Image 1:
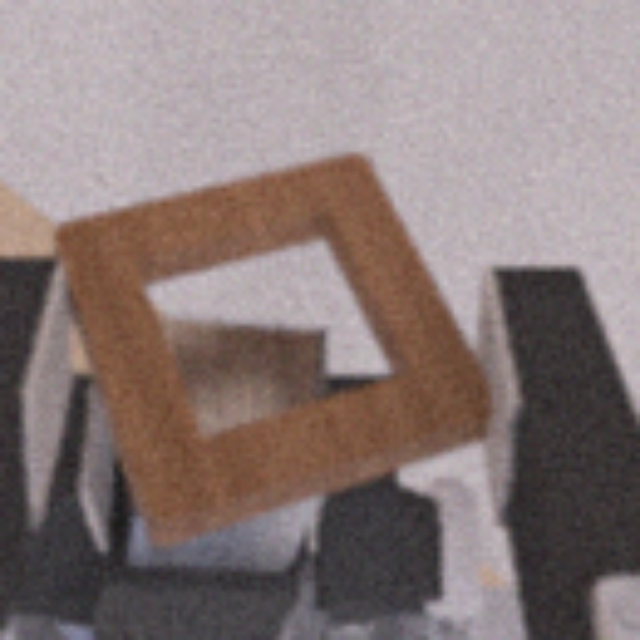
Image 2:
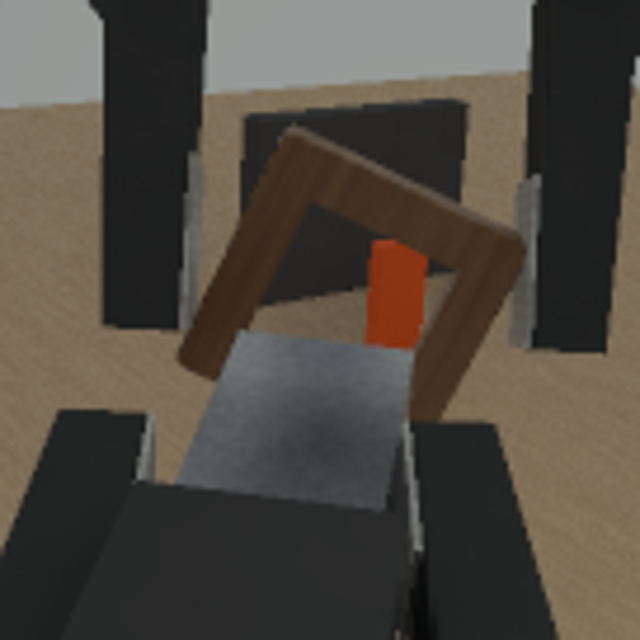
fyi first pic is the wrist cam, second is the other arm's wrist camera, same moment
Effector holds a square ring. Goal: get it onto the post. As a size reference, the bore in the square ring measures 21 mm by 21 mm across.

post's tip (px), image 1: (243, 393)
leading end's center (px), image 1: (267, 343)
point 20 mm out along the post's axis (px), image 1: (268, 316)
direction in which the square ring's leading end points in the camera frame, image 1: [-0.14, 0.71, 0.69]
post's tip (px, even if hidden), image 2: (325, 406)
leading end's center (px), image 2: (350, 307)
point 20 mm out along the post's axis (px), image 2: (349, 323)
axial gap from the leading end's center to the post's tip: 19 mm
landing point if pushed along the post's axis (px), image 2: (326, 387)
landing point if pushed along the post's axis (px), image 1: (242, 416)
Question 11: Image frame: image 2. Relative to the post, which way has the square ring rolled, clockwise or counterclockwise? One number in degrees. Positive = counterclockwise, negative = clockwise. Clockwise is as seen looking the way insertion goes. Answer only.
+21
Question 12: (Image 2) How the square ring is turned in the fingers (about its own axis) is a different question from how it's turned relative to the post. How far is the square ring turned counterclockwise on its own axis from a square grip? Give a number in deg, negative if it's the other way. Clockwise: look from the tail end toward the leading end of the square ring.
+22
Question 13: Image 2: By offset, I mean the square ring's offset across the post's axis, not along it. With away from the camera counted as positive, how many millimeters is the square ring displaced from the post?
-3 mm
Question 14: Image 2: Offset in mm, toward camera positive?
3 mm
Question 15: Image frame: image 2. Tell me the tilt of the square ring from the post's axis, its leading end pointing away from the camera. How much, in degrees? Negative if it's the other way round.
-10
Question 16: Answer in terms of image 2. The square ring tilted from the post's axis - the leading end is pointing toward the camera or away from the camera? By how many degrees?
10° toward
